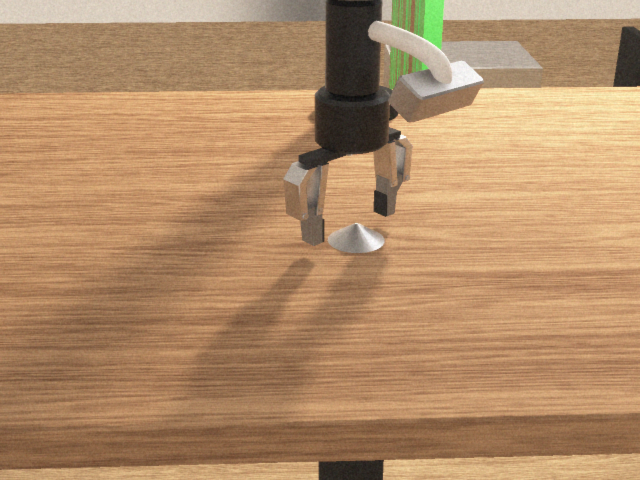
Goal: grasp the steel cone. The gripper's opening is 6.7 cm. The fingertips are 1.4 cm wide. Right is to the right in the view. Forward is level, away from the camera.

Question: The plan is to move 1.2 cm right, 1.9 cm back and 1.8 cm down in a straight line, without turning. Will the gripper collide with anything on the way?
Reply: Yes.
